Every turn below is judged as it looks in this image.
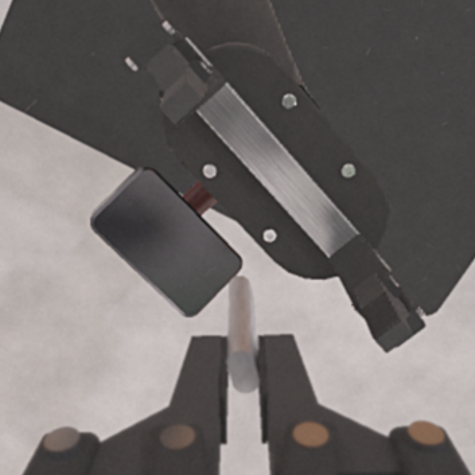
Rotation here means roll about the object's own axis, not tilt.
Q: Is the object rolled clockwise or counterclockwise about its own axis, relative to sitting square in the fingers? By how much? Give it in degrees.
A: Counterclockwise, 12 degrees
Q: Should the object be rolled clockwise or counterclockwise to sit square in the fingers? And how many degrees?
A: Clockwise, 12 degrees
